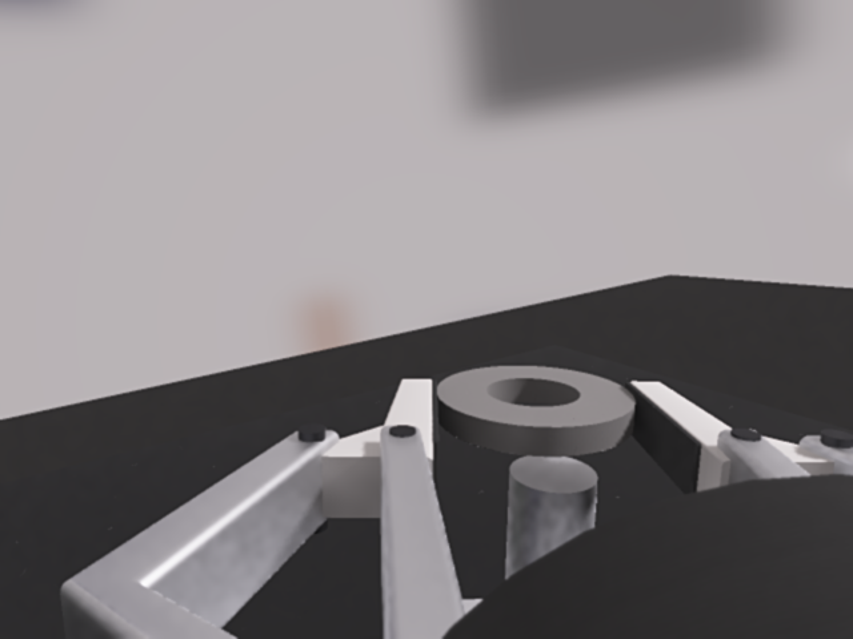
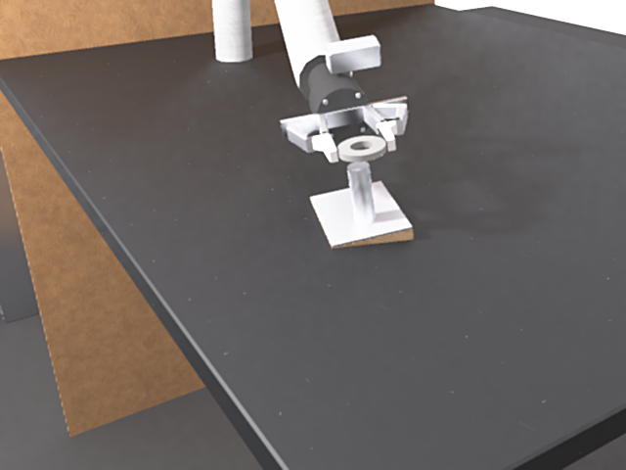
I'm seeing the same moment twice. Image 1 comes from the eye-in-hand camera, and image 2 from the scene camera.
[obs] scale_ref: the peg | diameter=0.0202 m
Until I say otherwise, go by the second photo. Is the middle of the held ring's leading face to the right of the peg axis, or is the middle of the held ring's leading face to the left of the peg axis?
right
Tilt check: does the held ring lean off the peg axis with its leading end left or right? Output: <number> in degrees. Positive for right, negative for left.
0
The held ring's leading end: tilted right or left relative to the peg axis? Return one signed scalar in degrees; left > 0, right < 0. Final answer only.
0
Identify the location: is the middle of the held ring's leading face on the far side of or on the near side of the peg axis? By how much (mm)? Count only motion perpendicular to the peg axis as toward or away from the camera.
0 mm
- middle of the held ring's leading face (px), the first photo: [531, 417]
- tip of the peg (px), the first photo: [553, 472]
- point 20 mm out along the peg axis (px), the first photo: [557, 391]
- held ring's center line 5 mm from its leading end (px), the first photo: [532, 396]
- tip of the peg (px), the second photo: [358, 166]
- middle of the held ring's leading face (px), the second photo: [362, 152]
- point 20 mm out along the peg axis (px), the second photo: [355, 146]
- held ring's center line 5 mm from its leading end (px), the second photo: [361, 146]
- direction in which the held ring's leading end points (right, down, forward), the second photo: [0.14, 0.86, 0.49]
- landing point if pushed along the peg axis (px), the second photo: [364, 165]
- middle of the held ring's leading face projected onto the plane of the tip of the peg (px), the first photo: [529, 470]
